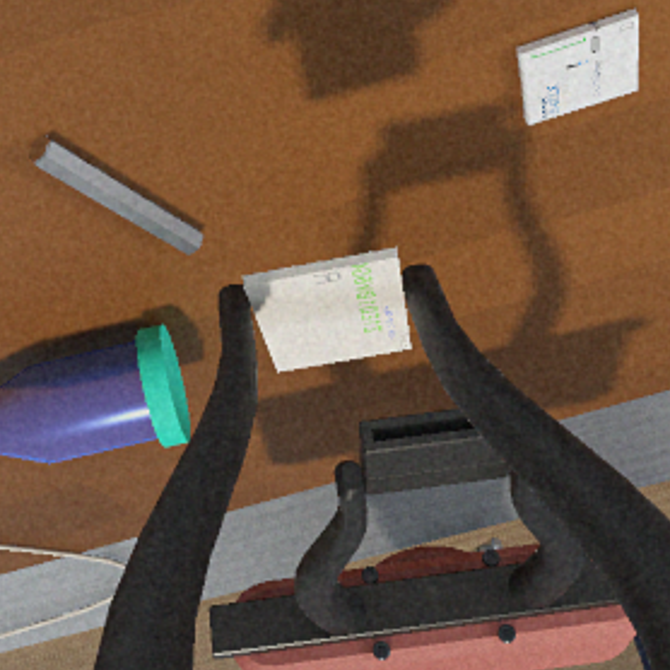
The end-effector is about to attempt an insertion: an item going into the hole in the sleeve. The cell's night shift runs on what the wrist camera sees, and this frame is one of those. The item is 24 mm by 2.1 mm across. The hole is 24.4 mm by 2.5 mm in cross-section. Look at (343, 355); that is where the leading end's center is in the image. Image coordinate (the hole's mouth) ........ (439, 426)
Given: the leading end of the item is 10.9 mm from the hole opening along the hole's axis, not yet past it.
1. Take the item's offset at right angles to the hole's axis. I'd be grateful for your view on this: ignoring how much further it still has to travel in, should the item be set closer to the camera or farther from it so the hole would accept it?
closer
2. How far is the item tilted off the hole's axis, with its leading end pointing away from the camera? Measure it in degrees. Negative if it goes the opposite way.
1
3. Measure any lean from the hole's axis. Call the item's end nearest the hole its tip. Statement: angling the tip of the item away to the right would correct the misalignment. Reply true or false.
false
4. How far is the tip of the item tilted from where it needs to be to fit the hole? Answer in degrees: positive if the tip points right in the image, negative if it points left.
+5°
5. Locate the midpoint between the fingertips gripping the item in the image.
(325, 289)
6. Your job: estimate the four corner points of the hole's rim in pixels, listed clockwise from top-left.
(371, 429), (505, 411), (508, 424), (373, 441)
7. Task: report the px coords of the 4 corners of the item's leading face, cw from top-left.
(276, 362), (409, 338), (411, 349), (278, 372)
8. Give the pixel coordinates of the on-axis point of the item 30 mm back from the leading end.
(321, 273)
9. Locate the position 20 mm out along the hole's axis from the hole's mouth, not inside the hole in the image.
(445, 380)
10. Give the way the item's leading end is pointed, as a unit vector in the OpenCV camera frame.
[0.19, 0.47, 0.86]
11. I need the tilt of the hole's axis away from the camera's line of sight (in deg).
22°
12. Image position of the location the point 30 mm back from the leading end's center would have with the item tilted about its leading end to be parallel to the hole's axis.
(338, 271)
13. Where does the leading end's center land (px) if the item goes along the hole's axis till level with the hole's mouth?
(344, 381)
